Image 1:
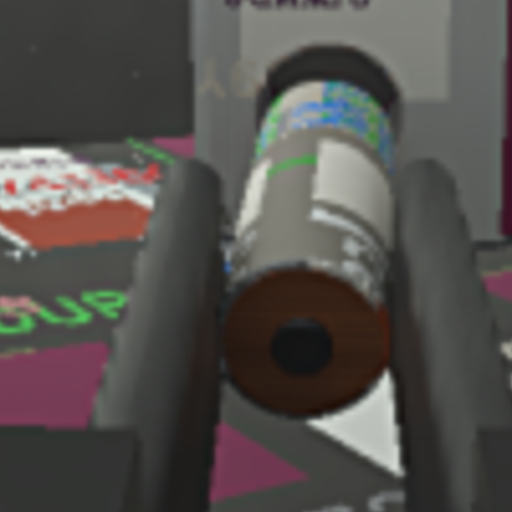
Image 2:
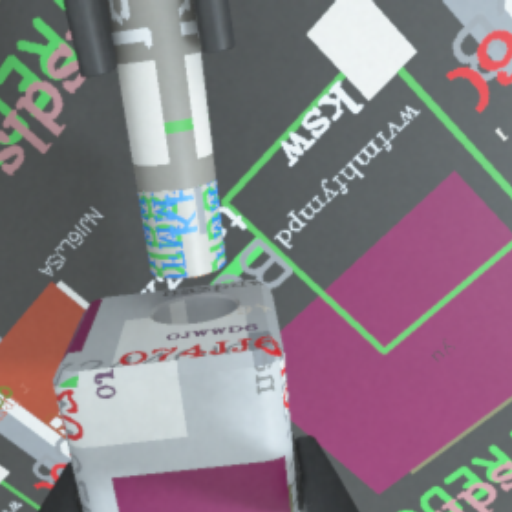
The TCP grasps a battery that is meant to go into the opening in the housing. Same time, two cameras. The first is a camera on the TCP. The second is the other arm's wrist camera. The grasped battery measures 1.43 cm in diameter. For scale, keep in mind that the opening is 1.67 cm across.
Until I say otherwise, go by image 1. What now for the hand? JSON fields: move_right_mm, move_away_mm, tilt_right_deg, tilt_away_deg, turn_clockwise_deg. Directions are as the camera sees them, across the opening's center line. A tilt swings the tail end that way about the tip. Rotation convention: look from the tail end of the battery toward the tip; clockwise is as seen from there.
{"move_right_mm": 0.0, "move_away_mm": -0.3, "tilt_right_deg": 0, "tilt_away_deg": 0, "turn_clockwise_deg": 0}
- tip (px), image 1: (326,143)
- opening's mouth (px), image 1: (328,118)
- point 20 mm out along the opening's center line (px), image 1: (321,179)
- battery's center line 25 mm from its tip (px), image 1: (316,228)
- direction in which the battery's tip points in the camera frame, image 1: [0.05, -0.20, 0.98]
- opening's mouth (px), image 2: (194,308)
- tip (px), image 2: (188,268)
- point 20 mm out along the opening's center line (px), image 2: (179,203)
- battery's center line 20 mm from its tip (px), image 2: (173,158)
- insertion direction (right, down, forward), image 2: [0.13, 0.88, 0.45]
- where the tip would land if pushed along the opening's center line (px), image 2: (194,307)
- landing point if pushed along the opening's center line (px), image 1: (328,121)
